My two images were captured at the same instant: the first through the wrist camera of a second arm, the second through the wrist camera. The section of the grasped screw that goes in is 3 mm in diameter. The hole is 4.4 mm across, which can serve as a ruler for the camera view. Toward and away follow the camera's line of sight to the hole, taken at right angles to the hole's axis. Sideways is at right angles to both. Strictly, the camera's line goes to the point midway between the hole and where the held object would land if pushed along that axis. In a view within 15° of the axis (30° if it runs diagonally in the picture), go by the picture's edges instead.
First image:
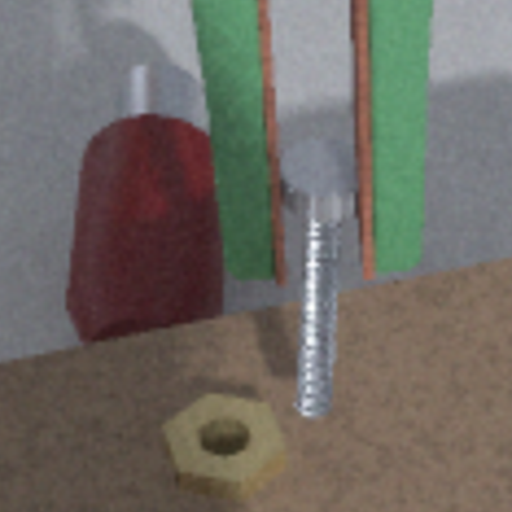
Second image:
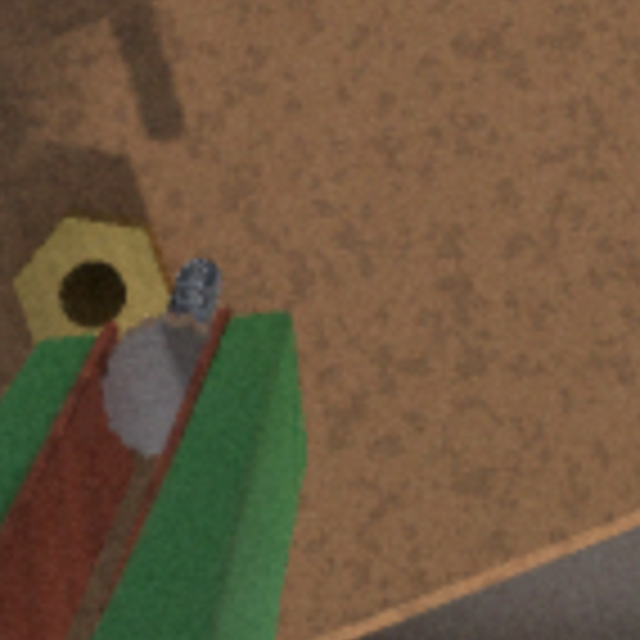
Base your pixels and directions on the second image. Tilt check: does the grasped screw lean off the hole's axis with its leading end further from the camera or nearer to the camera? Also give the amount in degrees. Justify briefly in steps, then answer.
If it were straight, the grasped screw would be seen about 17° from end-on
It's seen about 14° from end-on
Its tail end leans 17 - 14 = 3° nearer to the camera, so its leading end points further from the camera
Answer: Further, 3 deg
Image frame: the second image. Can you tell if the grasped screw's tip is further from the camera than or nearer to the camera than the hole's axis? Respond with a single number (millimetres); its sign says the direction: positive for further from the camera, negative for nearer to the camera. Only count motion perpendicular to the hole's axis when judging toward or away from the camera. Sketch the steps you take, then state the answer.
The second image: leading end at (200, 280), hole at (92, 294)
The first image: leading end at (313, 406), hole at (224, 436)
Let g be the gap along the axis, d the offset away from the second image's camera, and s the offset to the right in the second image
s ≈ 6.0 mm
In the second image it looks -3.7 mm out along the axis: 0.31 g + 0.95 d - 0.05 s = -3.7
In the first image it looks 2.2 mm out along the axis: 0.68 g - 0.63 d - 0.38 s = 2.2
Solving: g = 2.5 mm, d = -4.4 mm
Answer: -4.4
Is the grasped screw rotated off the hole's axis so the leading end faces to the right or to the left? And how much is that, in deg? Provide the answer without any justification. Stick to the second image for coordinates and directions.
Left, 1 deg
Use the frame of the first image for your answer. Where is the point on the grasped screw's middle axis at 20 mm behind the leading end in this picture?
(322, 217)
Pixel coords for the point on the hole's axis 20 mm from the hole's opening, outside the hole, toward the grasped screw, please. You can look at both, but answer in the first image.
(216, 258)
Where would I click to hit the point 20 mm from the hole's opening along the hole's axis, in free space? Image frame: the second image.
(39, 398)
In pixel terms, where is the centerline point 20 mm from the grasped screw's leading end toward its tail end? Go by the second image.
(173, 365)
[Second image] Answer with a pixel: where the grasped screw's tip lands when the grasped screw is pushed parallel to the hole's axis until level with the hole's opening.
(204, 269)
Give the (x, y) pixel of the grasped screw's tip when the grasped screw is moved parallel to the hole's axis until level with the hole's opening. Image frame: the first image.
(313, 427)
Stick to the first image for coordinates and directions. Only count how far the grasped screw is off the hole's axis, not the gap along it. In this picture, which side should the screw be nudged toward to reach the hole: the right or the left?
It should be nudged toward the left.
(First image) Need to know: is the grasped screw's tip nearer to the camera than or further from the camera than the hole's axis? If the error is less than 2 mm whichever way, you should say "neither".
neither
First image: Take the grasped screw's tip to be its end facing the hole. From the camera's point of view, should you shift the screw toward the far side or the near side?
The near side
